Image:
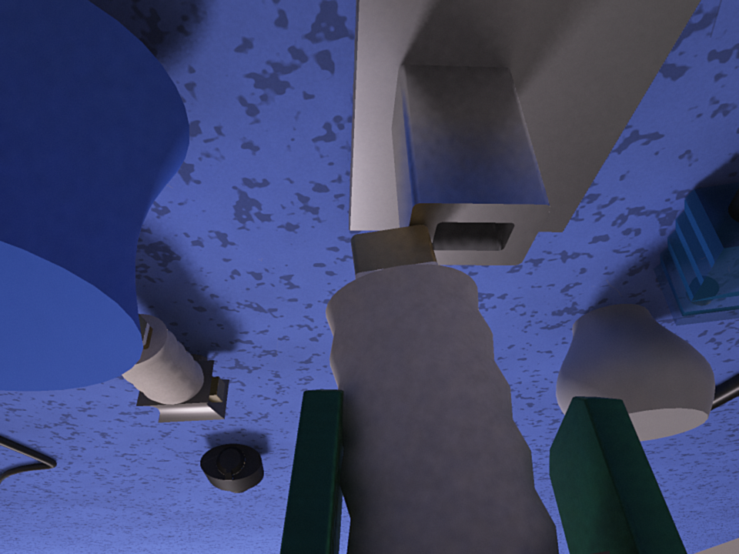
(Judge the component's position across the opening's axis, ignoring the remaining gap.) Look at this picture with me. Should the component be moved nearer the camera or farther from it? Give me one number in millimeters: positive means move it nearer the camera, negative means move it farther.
-2.1 mm
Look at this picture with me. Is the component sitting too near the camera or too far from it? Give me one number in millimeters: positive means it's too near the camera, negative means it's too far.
+2.1 mm
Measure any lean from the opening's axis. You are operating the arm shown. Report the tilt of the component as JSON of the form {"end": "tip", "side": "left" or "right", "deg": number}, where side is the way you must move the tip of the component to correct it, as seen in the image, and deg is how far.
{"end": "tip", "side": "right", "deg": 6}
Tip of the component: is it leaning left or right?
Left.
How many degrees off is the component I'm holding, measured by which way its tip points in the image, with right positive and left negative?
-6°
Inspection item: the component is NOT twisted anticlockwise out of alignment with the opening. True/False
False
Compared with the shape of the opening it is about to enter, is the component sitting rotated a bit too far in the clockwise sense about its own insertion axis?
No
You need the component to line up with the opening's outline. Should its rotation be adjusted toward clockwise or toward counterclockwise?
It should be adjusted toward clockwise.
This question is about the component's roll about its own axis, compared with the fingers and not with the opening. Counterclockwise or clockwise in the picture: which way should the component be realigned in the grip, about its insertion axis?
clockwise
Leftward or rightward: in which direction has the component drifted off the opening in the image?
Leftward
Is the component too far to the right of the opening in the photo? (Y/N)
N
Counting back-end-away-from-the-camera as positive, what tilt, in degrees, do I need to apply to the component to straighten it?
6 degrees
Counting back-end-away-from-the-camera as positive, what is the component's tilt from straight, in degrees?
-6 degrees
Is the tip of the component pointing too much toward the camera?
No
